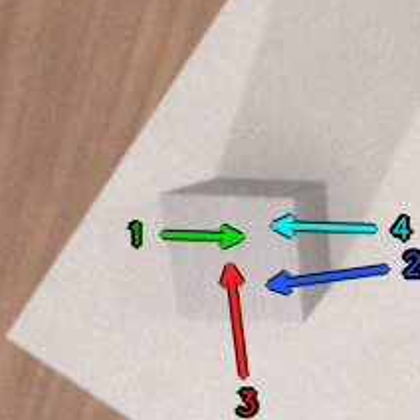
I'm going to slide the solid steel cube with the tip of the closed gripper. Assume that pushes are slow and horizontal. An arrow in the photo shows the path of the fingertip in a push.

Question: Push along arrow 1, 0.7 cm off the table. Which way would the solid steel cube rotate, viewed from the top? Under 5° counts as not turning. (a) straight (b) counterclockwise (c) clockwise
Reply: a
